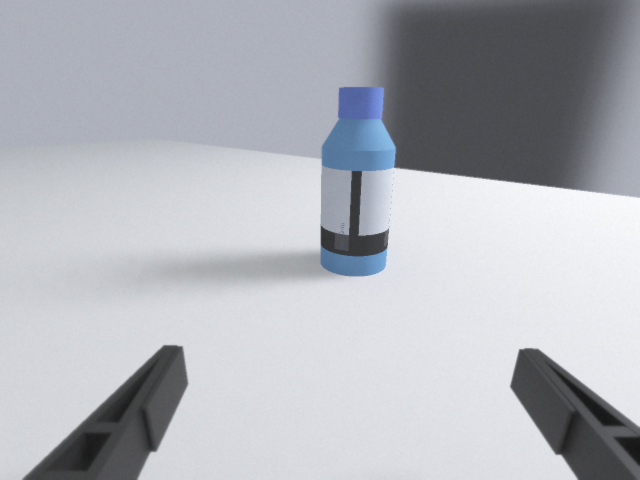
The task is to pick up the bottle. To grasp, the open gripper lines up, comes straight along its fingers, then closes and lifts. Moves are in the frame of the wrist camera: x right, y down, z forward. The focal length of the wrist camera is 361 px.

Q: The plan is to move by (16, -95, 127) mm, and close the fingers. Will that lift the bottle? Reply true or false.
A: true

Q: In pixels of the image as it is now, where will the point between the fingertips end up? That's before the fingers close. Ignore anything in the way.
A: (359, 152)

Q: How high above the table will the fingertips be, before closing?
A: 80 mm

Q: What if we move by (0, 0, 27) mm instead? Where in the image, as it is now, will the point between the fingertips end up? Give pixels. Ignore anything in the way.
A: (344, 340)

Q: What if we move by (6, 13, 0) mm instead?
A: (371, 409)

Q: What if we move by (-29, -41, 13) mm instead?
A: (261, 231)

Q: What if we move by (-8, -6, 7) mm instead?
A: (322, 340)
